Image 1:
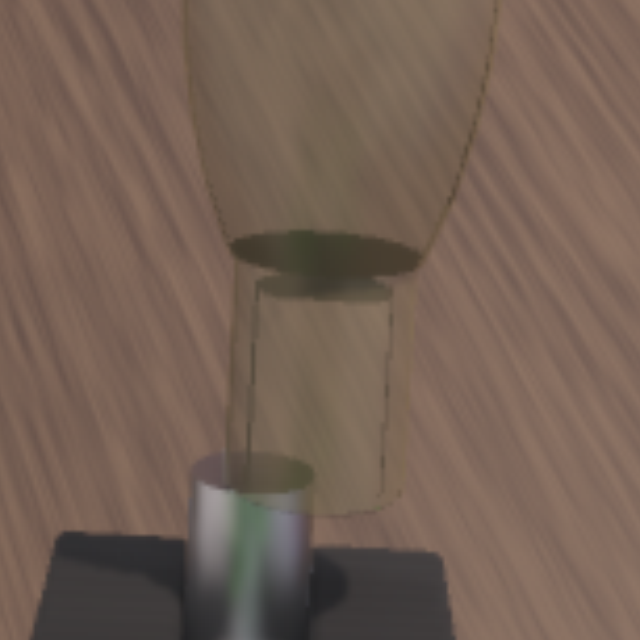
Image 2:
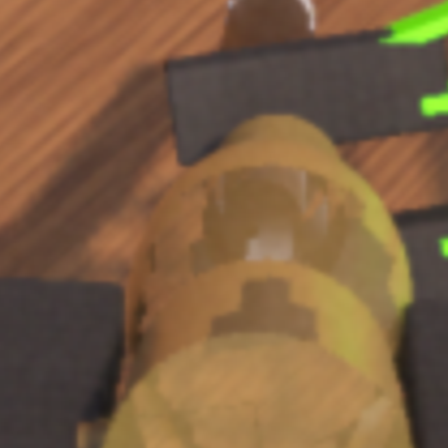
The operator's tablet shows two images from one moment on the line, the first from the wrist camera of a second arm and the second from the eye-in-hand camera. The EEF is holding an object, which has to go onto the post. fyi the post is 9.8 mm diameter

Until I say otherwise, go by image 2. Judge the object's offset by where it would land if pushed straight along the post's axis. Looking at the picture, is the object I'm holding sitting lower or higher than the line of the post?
higher

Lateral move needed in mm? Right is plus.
-2.1 mm

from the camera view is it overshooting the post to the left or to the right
to the right

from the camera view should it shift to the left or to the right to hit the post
to the left
